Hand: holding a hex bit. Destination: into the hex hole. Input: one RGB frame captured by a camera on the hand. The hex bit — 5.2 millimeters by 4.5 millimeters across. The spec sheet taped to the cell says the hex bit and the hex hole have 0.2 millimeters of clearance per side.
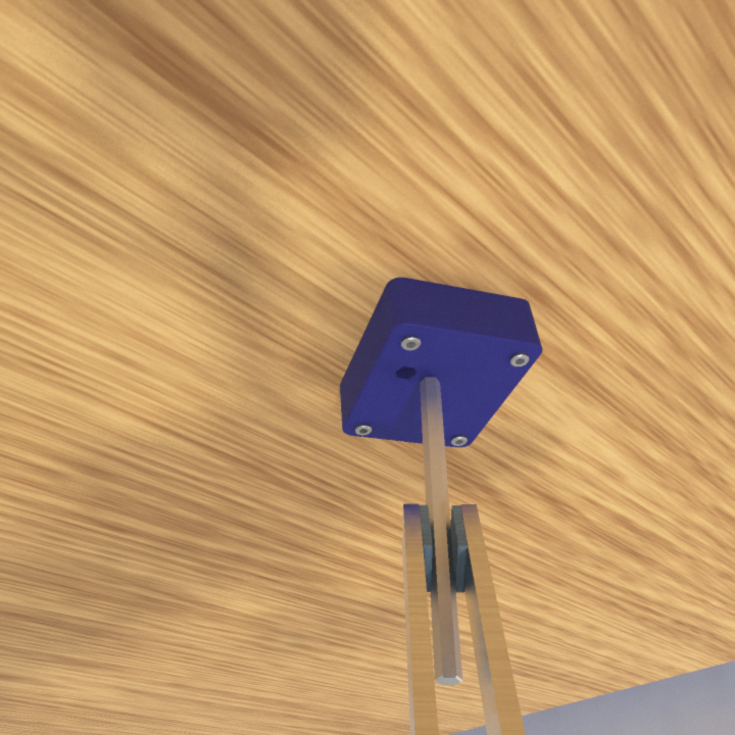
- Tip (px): [429, 382]
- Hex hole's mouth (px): [406, 374]
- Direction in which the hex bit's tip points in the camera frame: [0.01, -0.72, 0.70]
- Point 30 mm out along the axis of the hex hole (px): [419, 476]
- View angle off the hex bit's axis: 47°
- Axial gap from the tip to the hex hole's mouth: 1.6 mm
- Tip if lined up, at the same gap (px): [406, 379]
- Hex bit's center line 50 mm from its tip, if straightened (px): [458, 566]
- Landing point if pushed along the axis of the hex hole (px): [429, 377]

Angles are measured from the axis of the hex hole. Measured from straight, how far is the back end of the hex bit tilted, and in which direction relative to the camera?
7°, toward the camera

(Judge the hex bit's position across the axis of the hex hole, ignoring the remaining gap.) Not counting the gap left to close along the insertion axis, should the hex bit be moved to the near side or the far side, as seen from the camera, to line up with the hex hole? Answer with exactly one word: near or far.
near

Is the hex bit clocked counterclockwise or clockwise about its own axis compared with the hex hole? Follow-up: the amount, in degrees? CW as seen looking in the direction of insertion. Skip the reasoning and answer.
Counterclockwise, 18°

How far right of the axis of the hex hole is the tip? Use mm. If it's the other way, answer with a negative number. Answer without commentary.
5.7

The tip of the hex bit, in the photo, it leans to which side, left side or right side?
right
